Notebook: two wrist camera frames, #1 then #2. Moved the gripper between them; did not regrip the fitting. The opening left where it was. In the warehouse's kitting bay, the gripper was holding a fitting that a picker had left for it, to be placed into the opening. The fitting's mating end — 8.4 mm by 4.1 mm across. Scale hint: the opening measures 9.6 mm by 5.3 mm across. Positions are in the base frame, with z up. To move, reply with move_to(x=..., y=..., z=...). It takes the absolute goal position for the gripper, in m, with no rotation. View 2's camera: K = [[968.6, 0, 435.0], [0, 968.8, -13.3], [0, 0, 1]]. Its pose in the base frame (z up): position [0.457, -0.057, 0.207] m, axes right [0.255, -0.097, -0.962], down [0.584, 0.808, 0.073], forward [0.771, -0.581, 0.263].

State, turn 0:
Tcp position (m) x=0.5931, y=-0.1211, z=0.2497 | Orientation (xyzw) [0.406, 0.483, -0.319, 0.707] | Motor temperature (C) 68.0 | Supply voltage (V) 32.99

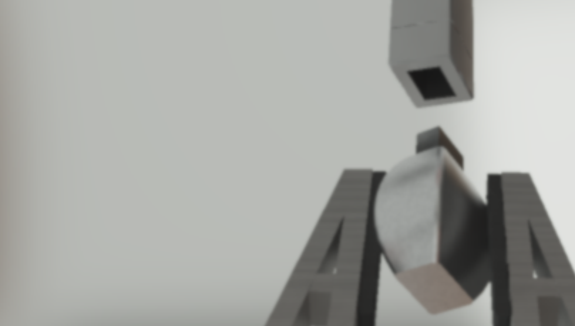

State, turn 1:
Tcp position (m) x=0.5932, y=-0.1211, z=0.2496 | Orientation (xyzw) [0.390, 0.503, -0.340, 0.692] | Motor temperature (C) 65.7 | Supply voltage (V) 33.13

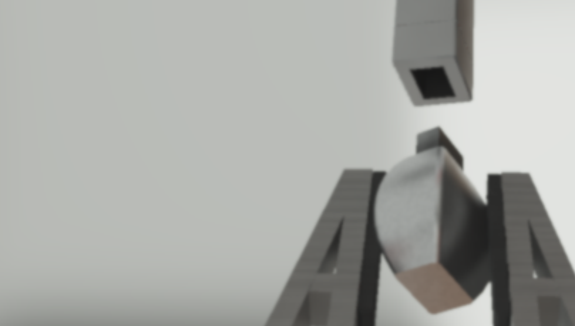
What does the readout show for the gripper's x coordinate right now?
0.5932 m
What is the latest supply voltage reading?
33.13 V
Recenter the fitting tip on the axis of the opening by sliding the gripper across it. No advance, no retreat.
move_to(x=0.5926, y=-0.1210, z=0.2511)
